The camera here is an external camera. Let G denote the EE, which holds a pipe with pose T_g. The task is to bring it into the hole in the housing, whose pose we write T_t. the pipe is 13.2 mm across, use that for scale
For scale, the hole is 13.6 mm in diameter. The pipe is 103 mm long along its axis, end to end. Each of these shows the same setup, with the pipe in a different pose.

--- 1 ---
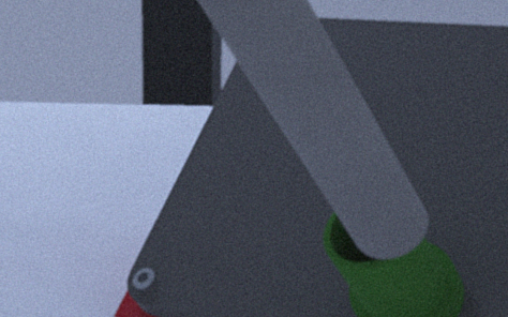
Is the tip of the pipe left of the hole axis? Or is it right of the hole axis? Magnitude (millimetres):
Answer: right, 4 mm
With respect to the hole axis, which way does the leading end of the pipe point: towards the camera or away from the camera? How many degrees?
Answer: 0 deg
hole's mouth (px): (366, 229)
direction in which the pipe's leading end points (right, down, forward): [0.52, 0.56, 0.64]

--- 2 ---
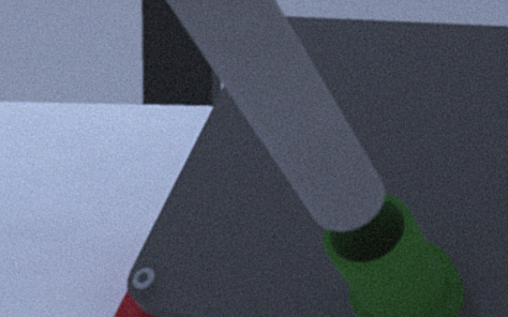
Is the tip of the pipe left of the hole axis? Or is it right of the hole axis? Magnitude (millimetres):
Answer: 0 mm
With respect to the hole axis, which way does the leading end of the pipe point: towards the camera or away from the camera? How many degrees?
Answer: 0 deg
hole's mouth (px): (366, 229)
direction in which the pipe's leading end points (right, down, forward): [0.52, 0.56, 0.64]

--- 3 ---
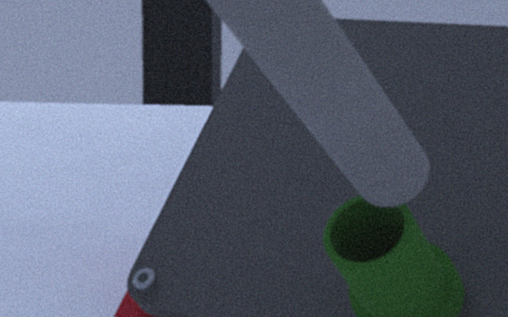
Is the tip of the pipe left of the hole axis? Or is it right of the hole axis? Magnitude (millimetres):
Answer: right, 9 mm
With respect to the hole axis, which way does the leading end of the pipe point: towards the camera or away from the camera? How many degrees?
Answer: away, 6 deg
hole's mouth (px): (366, 229)
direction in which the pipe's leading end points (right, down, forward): [0.55, 0.46, 0.70]

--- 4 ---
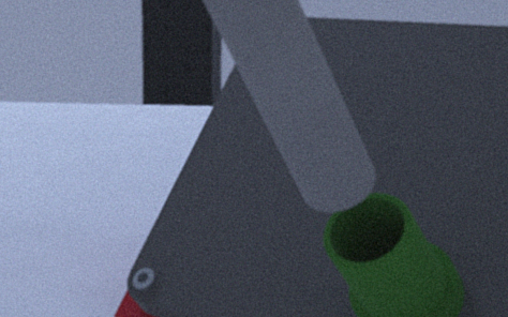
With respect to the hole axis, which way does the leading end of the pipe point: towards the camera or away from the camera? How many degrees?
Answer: towards, 6 deg
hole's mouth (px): (366, 229)
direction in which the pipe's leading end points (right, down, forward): [0.47, 0.67, 0.58]

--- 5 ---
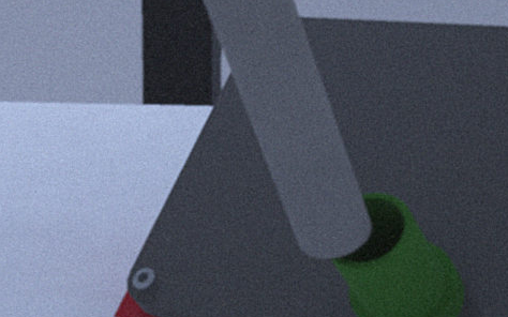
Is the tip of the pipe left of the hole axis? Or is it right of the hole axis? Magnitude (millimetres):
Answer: left, 5 mm
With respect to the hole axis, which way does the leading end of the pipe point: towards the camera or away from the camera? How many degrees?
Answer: towards, 11 deg
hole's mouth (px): (366, 229)
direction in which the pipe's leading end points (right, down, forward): [0.40, 0.76, 0.51]

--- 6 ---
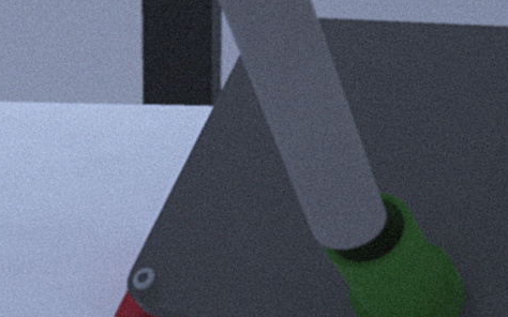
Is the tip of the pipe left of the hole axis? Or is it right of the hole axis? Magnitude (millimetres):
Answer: left, 2 mm
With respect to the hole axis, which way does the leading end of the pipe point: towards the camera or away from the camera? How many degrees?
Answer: towards, 8 deg
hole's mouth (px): (366, 229)
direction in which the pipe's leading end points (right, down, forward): [0.42, 0.72, 0.56]

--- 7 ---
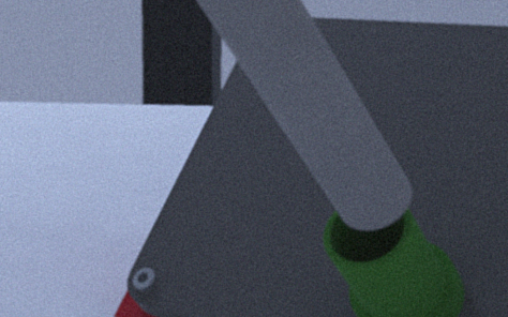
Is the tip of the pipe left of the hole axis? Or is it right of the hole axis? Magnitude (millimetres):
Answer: right, 4 mm
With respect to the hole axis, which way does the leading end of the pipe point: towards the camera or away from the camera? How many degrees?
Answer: towards, 4 deg
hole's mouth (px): (366, 229)
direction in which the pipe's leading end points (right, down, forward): [0.54, 0.60, 0.58]

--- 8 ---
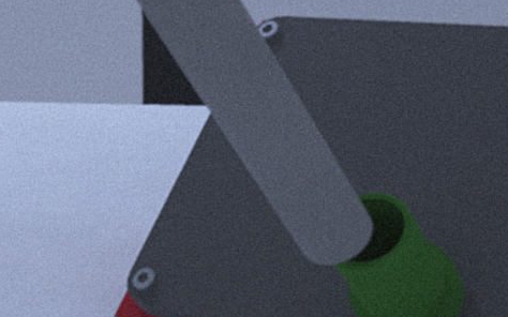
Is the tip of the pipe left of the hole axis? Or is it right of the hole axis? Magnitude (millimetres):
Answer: left, 5 mm
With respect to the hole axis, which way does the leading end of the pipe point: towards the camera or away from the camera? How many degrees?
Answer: towards, 6 deg
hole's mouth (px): (366, 229)
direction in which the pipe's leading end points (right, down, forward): [0.53, 0.64, 0.56]
